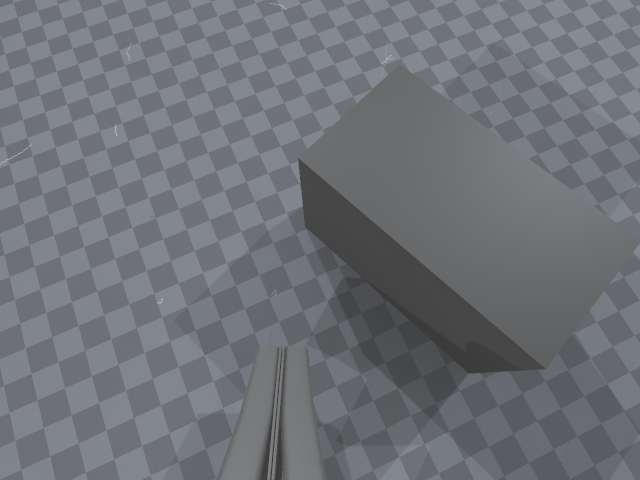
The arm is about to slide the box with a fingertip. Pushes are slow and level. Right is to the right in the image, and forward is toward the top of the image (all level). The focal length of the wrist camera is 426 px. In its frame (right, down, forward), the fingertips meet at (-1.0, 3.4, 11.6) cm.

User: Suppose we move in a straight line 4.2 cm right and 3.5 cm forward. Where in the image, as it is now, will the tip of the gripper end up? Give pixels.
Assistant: (429, 242)

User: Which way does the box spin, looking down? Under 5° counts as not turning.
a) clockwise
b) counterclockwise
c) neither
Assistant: c
